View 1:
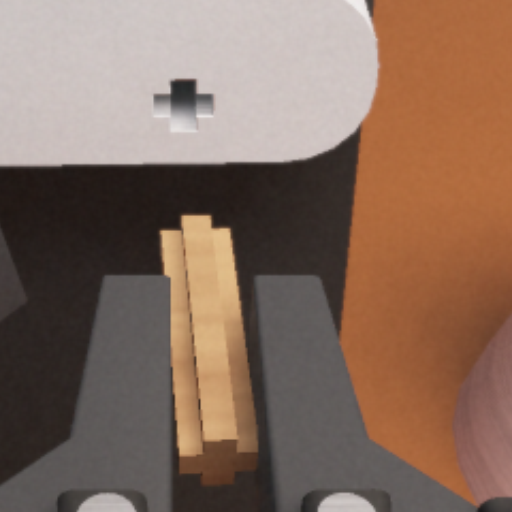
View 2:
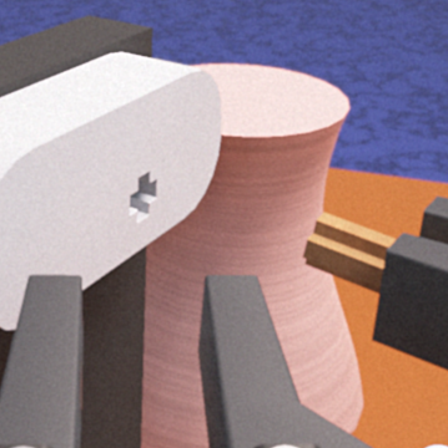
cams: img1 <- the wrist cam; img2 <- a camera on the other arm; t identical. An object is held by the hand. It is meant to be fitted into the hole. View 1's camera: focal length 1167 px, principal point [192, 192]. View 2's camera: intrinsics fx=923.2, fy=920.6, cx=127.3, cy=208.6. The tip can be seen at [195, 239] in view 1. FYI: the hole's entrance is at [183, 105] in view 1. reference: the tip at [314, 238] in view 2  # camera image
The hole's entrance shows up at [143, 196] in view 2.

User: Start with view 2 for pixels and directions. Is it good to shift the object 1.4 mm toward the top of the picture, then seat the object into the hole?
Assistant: No. That move goes the wrong way. Swing the object's tail end 5° toward the top of the picture and 6° nearer to the camera, pivoting on its tip. Shift the object 1.4 mm toward the bottom of the picture. Then push it straight in.
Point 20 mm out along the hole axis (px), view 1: [185, 198]
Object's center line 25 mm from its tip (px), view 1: [215, 428]
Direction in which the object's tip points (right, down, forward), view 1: [-0.08, -0.69, 0.72]
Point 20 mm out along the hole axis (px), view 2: [255, 230]
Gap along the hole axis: 28.9 mm
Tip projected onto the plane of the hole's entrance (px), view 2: [147, 188]
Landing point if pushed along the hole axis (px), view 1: [190, 98]
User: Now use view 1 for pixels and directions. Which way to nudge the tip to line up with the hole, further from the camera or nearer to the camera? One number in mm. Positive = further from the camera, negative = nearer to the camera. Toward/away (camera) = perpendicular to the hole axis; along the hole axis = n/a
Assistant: 1.0
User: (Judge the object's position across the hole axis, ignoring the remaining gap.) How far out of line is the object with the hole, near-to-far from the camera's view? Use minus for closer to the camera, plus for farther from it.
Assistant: -1.0 mm
